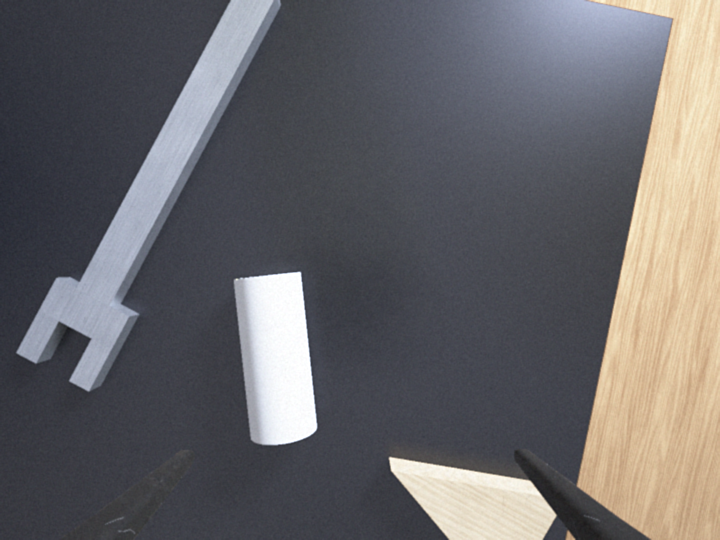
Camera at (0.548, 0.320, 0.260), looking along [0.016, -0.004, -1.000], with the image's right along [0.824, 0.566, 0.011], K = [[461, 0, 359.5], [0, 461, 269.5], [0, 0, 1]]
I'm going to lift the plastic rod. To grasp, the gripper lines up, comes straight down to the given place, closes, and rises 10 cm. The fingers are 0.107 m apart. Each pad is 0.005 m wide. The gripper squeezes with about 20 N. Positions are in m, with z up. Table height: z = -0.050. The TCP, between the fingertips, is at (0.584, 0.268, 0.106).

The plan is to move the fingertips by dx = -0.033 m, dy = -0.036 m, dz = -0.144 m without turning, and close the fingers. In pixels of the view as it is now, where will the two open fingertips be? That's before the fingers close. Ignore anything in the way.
(197, 380) and (363, 380)

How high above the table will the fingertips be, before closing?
0.012 m

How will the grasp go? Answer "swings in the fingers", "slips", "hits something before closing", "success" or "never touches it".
success
